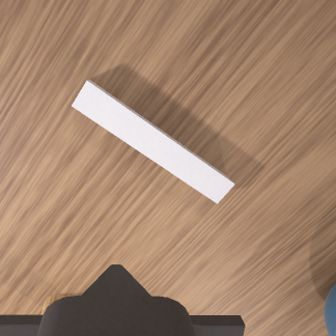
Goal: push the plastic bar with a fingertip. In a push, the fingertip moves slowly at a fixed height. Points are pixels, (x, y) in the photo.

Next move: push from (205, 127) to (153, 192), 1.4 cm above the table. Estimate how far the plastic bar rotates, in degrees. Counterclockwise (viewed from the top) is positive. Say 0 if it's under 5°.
-37

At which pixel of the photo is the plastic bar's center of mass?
(155, 143)

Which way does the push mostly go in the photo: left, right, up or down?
down
